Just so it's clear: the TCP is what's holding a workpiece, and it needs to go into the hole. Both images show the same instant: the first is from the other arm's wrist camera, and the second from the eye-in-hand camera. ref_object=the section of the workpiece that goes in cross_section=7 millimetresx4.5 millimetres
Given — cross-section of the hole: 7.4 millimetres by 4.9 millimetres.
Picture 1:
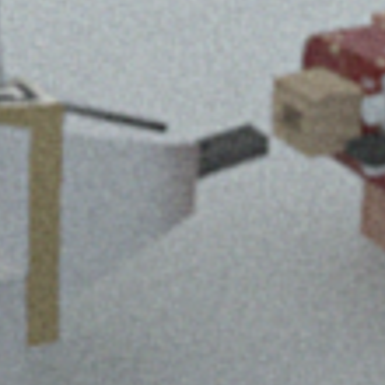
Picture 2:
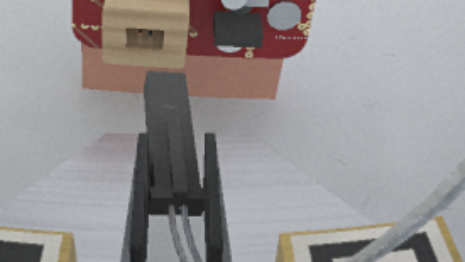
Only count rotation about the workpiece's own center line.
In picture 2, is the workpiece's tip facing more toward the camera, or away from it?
away

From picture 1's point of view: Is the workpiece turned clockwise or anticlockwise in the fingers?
clockwise
